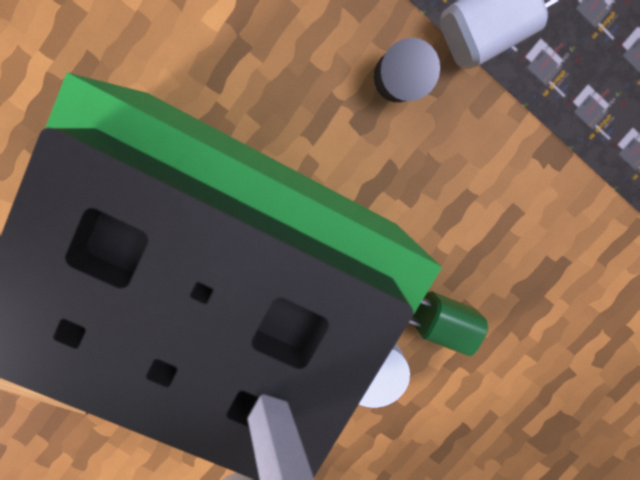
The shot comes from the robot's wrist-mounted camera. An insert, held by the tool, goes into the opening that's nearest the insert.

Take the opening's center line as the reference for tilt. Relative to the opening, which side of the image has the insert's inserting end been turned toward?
Left
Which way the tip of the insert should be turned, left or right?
It should be turned to the right.
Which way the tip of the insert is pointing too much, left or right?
It points too much to the left.
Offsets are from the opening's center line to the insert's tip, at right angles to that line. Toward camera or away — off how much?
2 mm toward the camera.
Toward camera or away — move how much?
2 mm away from the camera.
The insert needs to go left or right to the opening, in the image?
Left
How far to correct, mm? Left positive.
6 mm
